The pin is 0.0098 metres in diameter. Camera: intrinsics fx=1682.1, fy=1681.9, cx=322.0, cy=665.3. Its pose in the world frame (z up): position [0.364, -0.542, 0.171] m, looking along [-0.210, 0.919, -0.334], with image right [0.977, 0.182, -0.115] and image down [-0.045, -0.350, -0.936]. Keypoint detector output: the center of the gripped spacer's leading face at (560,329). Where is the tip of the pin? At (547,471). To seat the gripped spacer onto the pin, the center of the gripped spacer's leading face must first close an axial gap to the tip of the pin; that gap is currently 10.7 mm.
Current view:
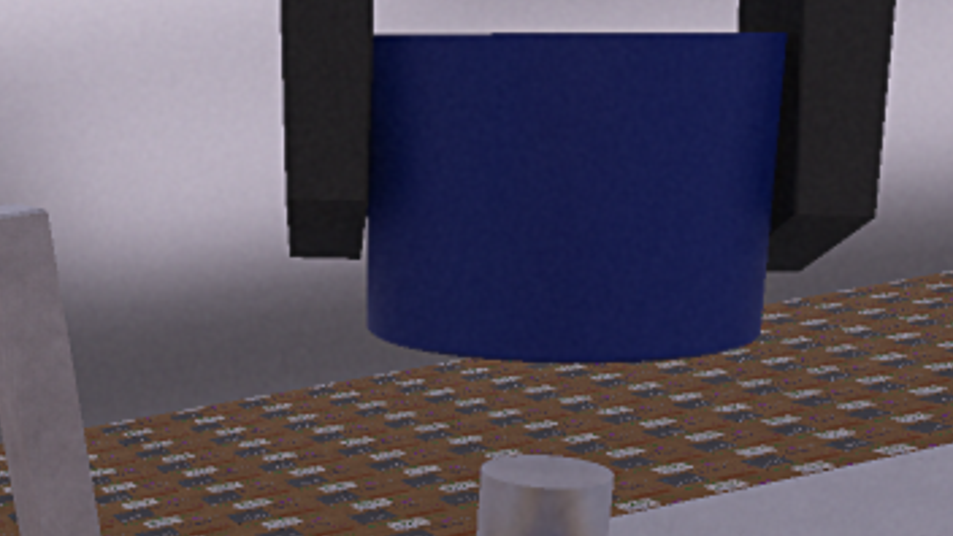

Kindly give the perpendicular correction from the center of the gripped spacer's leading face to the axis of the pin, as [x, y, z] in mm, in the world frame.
[-0.2, 1.5, 0.0]

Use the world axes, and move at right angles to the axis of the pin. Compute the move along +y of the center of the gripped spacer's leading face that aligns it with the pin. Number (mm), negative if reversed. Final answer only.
1.5

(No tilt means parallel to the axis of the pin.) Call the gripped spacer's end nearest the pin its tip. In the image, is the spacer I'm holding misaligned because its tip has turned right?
Yes

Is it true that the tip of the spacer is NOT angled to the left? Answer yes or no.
yes

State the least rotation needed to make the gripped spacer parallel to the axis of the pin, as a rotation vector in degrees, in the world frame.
[1, 2, 0]

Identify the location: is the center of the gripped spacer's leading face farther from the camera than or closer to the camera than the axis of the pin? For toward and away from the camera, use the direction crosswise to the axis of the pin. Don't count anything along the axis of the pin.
closer

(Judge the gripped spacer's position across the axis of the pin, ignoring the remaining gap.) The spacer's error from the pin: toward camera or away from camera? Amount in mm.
Toward camera, 1.5 mm.

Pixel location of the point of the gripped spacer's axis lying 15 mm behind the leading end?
(570,107)

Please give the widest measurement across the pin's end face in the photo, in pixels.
132 px

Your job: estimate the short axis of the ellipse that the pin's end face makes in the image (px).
33 px

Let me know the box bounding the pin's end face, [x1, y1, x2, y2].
[481, 455, 613, 488]

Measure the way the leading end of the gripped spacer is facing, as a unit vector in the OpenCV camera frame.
[0.00, 0.94, 0.35]

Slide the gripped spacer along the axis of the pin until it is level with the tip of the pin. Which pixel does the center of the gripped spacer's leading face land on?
(548,476)
